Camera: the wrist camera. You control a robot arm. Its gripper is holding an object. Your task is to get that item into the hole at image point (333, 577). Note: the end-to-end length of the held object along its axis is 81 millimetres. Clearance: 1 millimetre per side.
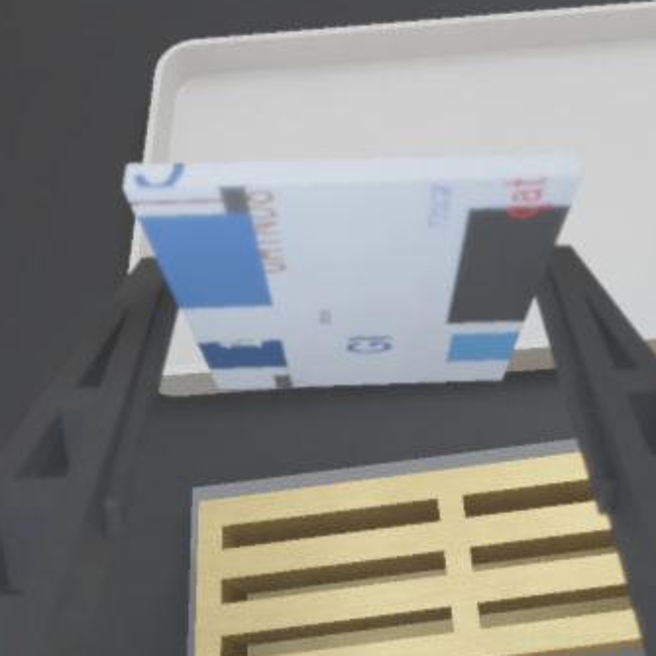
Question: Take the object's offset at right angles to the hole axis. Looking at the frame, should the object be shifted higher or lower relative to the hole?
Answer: Lower

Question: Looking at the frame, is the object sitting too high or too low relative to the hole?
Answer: Too high

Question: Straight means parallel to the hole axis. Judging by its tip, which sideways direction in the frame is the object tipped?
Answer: Left

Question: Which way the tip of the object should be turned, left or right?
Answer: It should be turned to the right.

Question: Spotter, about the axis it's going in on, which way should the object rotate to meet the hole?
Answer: Counterclockwise

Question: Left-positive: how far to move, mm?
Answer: 13 mm
